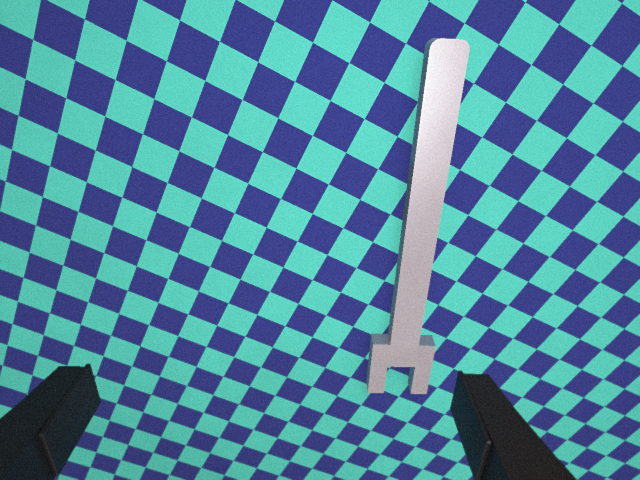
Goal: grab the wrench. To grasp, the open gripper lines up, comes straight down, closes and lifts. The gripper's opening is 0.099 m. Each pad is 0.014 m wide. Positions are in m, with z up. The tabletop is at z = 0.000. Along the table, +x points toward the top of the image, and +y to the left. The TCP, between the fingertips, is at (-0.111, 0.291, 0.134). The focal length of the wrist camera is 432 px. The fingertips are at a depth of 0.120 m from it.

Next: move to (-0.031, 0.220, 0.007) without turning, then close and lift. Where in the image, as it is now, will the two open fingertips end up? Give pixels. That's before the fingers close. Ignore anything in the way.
(341, 43) and (558, 49)

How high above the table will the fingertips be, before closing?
0.007 m

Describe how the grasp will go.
It swings in the fingers, since they grip too far from its center of mass.

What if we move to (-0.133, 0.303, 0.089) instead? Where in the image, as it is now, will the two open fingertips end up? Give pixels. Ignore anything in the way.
(131, 339) and (384, 344)

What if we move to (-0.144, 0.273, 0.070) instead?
(222, 330) and (445, 334)

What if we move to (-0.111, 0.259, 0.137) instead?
(209, 391) and (574, 397)
